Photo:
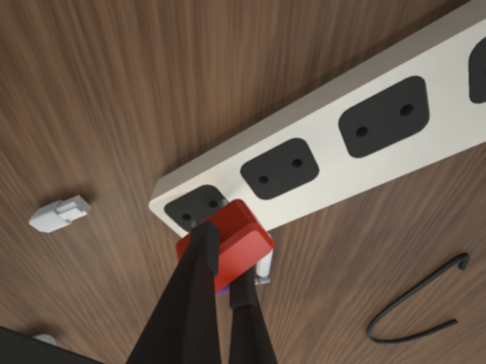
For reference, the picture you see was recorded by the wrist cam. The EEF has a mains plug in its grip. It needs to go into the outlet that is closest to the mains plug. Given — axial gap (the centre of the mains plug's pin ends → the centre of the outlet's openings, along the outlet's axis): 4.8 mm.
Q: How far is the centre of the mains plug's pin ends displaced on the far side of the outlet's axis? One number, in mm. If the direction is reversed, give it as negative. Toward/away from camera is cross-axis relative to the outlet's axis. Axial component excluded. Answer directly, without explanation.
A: -4.4
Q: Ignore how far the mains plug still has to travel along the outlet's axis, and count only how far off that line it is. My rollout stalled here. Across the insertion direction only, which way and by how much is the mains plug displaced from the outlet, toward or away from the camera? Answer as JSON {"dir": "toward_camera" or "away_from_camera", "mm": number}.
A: {"dir": "toward_camera", "mm": 4.4}
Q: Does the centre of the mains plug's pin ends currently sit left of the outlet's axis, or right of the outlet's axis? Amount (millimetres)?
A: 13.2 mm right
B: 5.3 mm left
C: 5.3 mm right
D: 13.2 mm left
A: C
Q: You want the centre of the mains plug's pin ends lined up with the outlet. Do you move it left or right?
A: left
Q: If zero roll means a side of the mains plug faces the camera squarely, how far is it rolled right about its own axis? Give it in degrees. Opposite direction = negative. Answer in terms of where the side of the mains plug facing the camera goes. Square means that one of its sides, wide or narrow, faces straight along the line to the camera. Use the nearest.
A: -18
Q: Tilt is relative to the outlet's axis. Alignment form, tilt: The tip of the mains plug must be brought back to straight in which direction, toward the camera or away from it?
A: The tip must be brought back 12° toward the camera.
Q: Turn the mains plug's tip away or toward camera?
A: toward
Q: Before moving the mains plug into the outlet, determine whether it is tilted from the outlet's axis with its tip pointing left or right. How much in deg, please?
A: left, 15°
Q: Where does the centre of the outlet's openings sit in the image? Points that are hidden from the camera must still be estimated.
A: (199, 210)
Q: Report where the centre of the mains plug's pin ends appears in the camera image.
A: (208, 212)
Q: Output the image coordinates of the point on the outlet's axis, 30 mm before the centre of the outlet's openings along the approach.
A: (193, 254)
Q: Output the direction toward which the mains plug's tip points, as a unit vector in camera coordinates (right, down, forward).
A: [-0.30, -0.44, 0.85]
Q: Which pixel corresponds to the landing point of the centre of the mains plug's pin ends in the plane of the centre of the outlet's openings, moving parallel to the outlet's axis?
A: (209, 206)
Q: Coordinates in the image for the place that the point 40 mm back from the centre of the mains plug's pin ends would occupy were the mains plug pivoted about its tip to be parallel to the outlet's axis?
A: (203, 278)
